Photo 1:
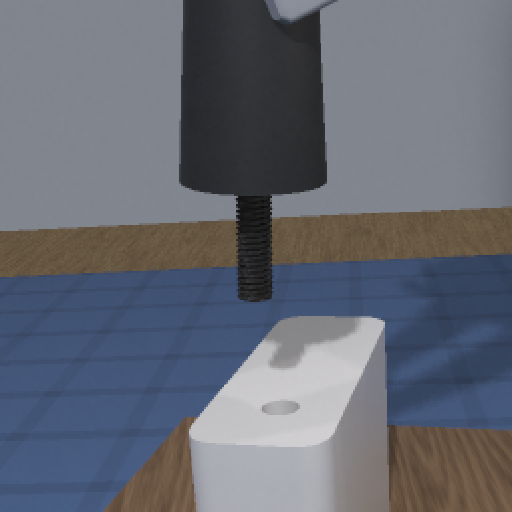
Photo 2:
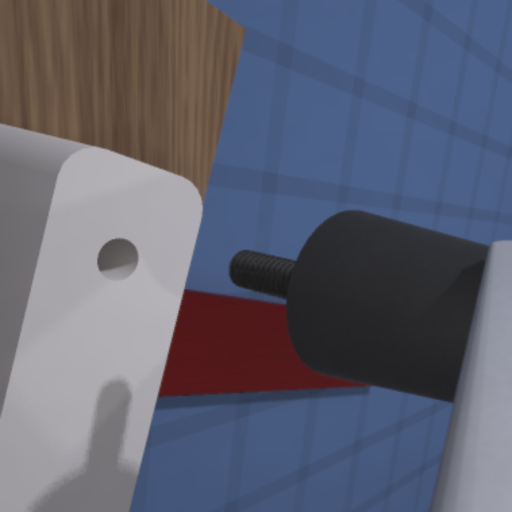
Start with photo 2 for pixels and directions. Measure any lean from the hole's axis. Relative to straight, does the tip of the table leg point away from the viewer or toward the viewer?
away

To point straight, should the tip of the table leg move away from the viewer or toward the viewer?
toward

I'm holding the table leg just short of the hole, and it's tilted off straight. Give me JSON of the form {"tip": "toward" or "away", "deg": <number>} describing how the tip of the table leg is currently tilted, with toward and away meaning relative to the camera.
{"tip": "away", "deg": 4.3}

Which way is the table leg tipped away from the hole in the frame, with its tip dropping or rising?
dropping

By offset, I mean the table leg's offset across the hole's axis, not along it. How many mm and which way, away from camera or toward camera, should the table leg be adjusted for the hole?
2 mm toward the camera.

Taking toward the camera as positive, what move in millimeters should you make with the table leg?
2 mm

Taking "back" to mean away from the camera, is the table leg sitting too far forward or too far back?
too far back

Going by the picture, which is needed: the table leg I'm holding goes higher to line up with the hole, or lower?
lower

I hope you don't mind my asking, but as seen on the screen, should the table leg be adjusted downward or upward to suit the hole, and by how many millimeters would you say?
Downward, 4 mm

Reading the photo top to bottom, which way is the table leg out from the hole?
Toward the top
